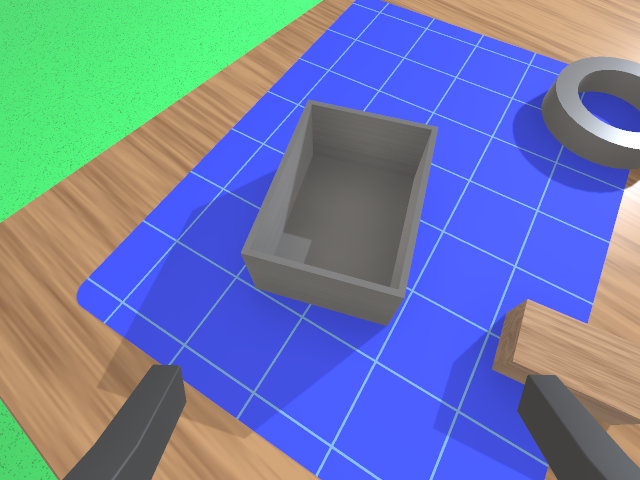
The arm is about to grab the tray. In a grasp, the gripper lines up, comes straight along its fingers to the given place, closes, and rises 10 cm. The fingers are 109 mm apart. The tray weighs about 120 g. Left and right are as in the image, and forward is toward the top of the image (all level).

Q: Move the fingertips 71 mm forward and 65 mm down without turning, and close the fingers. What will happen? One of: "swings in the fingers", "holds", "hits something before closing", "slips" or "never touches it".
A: slips

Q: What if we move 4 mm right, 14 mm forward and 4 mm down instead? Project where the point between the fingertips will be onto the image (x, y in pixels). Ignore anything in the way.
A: (361, 346)

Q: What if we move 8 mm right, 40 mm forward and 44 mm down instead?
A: (358, 309)

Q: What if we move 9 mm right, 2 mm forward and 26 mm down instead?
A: (369, 391)

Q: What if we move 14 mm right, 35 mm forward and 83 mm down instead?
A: (363, 338)

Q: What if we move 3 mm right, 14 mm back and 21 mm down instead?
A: (358, 438)

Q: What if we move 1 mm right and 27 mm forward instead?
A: (351, 306)
